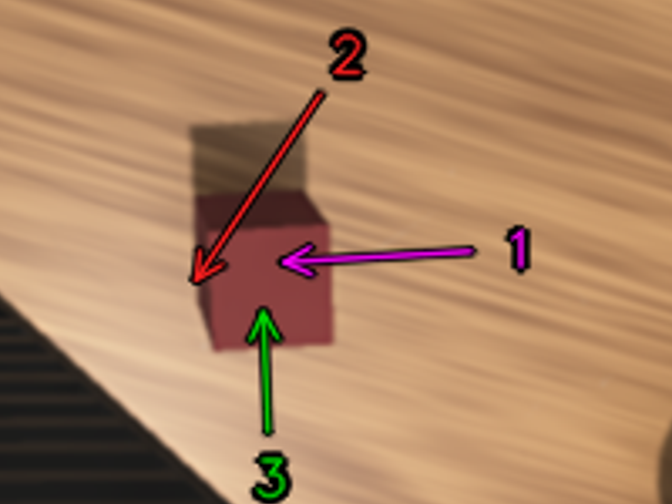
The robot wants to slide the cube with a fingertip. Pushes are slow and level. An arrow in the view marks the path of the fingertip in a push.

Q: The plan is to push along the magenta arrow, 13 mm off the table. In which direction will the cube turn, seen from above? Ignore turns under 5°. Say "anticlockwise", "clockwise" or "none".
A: none
